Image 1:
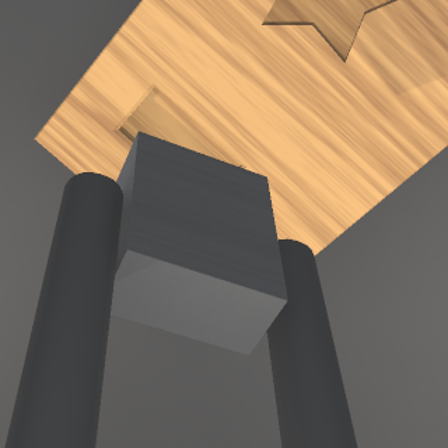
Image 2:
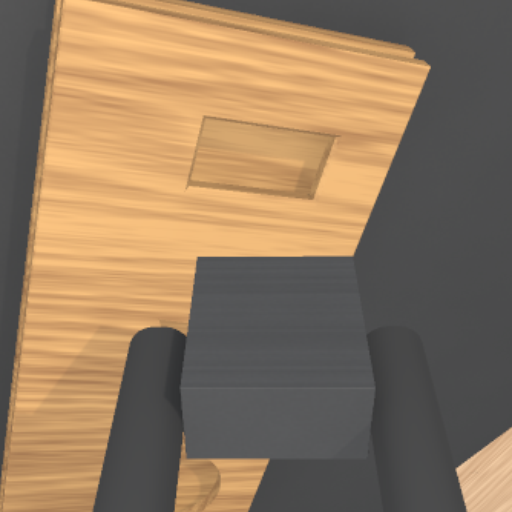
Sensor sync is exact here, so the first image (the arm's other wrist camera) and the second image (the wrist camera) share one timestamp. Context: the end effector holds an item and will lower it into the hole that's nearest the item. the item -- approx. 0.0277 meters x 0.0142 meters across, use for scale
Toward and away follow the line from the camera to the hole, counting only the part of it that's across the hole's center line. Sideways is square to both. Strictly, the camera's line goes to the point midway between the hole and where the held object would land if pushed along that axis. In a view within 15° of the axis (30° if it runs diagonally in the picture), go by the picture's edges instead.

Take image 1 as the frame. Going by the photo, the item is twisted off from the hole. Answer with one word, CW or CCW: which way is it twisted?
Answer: CCW
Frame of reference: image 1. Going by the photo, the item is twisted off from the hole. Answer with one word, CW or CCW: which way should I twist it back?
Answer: CW
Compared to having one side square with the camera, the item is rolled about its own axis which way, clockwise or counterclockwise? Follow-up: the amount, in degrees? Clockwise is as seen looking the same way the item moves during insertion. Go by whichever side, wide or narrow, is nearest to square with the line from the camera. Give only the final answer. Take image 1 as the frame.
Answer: 23.9° clockwise
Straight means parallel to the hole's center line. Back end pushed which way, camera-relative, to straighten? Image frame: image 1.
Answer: Toward the camera.
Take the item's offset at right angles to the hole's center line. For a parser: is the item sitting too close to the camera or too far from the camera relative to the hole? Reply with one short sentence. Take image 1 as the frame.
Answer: It is too close to the camera.
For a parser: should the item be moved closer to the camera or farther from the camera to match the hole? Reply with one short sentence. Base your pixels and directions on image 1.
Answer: It should be moved farther from the camera.
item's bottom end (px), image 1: (190, 181)
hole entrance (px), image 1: (178, 148)
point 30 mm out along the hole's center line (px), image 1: (146, 198)
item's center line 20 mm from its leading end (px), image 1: (191, 244)
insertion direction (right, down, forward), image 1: [0.24, -0.44, 0.86]
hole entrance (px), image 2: (263, 163)
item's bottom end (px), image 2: (274, 289)
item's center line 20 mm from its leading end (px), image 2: (275, 357)
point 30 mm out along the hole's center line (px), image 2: (310, 244)
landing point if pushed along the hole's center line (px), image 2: (233, 203)
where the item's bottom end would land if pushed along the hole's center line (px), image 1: (217, 132)
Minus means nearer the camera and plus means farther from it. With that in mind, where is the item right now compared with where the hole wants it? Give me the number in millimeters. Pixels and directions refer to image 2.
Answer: +5.0 mm
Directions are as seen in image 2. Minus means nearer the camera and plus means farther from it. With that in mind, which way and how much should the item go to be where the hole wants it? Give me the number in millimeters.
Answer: -5.0 mm
